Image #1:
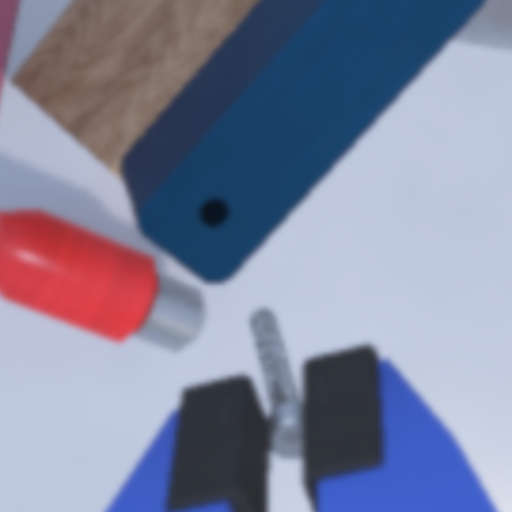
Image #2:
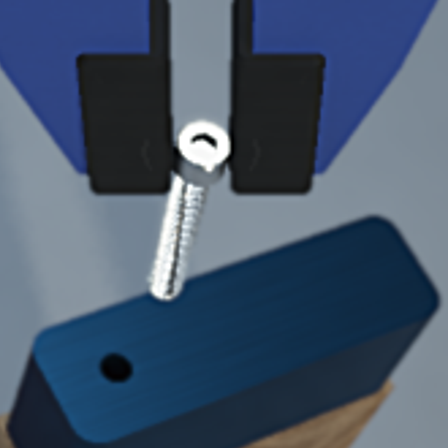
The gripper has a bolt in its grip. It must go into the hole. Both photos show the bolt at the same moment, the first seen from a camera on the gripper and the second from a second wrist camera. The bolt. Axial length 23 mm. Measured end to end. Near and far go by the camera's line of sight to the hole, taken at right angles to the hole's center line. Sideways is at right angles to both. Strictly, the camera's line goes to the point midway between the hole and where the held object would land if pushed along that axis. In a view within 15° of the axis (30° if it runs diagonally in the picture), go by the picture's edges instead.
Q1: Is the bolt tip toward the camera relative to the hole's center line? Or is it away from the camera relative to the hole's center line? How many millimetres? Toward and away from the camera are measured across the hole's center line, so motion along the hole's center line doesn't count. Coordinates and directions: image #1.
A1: Away, 3.6 mm
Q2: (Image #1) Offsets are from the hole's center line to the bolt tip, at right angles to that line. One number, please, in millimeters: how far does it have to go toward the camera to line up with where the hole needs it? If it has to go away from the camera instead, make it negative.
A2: +3.6 mm
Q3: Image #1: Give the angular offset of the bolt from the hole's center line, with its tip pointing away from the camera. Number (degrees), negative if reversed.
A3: -1.2
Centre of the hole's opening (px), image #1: [214, 212]
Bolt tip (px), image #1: [262, 318]
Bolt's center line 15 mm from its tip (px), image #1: [282, 394]
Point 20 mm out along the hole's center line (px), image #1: [246, 280]
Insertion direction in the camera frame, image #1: [-0.19, -0.45, 0.87]
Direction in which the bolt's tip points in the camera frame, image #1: [-0.11, -0.50, 0.86]
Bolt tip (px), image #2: [165, 286]
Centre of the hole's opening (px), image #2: [116, 368]
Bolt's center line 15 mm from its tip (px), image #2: [189, 198]
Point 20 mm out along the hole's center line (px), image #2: [158, 269]
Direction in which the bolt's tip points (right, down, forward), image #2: [-0.16, 0.44, 0.88]
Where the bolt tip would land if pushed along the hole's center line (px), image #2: [116, 397]
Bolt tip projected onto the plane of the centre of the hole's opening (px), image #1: [224, 238]
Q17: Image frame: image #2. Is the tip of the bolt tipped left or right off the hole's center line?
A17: Right
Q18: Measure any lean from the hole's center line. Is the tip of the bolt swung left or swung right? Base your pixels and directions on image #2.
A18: It's swung right.
